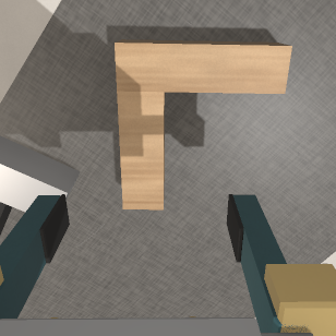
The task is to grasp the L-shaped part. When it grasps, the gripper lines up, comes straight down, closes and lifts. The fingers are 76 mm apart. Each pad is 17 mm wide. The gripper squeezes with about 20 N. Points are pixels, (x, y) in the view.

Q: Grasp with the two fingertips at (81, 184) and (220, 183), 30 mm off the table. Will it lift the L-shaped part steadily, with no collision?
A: No.
